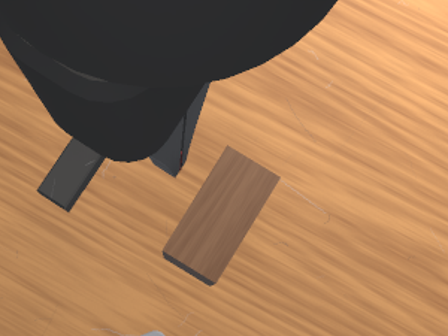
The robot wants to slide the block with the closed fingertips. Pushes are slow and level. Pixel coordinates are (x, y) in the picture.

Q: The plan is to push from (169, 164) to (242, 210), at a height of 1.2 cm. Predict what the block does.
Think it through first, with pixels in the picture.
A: In the picture, it goes mostly right.
The center of mass is at (217, 221).
The push's line passes above the center of mass.
Pushing right, above the center of mass, turns it clockwise.
Answer: It slides, and turns clockwise by about 40° (seen from above).
